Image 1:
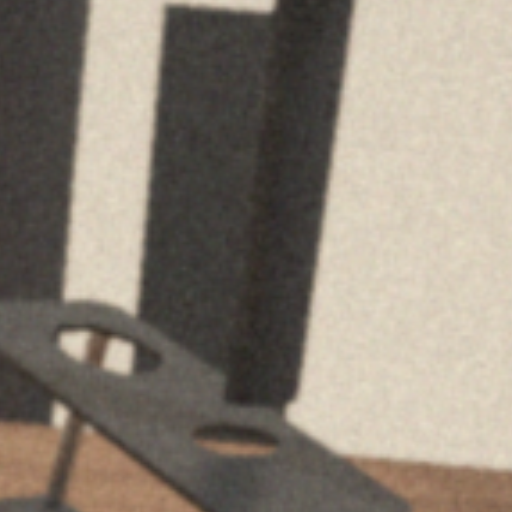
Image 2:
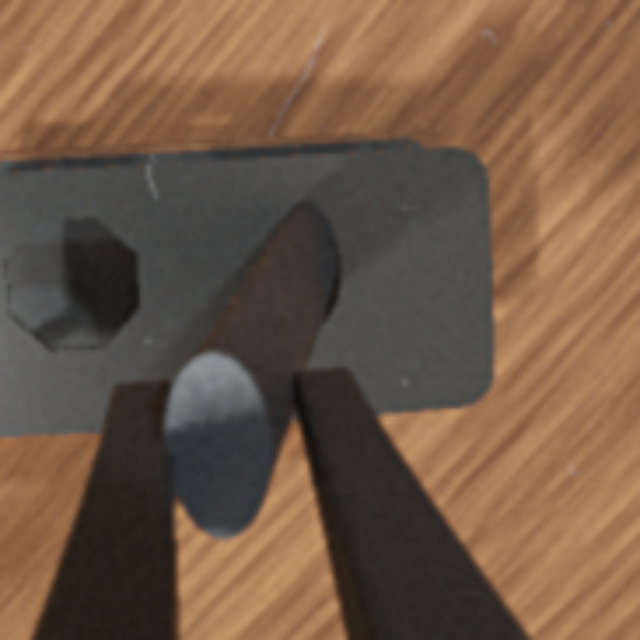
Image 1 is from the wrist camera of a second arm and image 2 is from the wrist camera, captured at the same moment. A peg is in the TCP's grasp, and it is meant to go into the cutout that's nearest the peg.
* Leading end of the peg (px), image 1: (261, 398)
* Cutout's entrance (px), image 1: (236, 439)
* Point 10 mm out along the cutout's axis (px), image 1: (251, 391)
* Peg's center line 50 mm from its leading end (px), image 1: (297, 129)
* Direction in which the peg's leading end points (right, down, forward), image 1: [-0.10, 0.94, 0.33]
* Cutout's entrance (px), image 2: (306, 271)
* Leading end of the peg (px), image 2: (307, 255)
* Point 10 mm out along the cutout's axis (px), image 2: (312, 279)
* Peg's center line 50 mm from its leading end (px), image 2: (275, 326)
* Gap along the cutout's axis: 8.1 mm
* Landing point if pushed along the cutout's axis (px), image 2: (302, 249)
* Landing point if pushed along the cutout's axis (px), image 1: (248, 436)

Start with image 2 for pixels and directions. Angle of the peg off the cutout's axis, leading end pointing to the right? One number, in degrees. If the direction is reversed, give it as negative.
11

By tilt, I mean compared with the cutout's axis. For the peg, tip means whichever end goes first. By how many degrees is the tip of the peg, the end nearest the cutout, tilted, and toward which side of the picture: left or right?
11° to the right

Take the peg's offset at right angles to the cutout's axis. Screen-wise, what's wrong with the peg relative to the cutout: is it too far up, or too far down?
It's too far up on the screen.

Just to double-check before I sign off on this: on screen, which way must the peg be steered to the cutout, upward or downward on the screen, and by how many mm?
Downward, 3.7 mm

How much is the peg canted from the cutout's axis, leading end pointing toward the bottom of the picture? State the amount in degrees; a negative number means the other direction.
-3
